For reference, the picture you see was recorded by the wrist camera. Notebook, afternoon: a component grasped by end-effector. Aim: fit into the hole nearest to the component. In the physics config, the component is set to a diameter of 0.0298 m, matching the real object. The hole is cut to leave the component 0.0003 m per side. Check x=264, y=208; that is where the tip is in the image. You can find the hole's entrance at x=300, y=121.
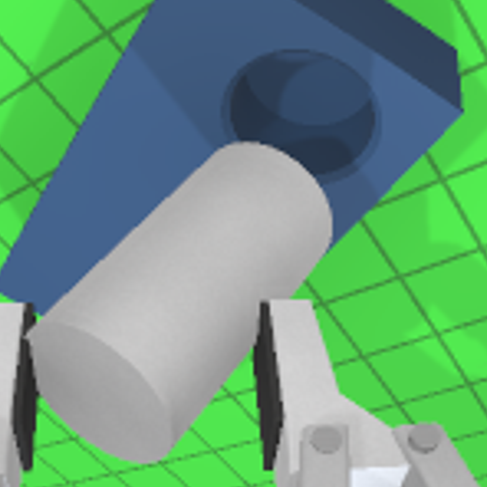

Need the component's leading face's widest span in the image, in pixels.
149 px
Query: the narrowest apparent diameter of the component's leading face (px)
105 px
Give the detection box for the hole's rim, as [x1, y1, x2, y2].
[229, 56, 374, 180]
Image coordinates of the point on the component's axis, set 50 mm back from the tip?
x=118, y=369
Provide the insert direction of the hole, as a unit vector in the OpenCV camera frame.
[0.26, -0.69, 0.68]
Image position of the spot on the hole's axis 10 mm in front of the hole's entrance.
x=295, y=148
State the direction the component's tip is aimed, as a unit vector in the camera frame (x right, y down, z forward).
[0.57, -0.58, 0.58]
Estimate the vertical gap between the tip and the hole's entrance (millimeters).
16.7 mm
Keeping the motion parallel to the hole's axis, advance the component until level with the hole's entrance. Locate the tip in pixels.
x=275, y=159
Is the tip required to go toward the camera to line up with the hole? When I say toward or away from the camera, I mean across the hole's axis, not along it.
yes
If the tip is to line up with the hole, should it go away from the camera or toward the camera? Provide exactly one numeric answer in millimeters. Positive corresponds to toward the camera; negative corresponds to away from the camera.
11.2
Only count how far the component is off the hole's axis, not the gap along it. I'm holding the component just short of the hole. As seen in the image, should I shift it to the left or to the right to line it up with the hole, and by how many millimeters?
To the right, 3.5 mm
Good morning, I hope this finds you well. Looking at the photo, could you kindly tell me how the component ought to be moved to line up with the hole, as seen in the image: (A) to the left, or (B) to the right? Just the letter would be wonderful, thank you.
B
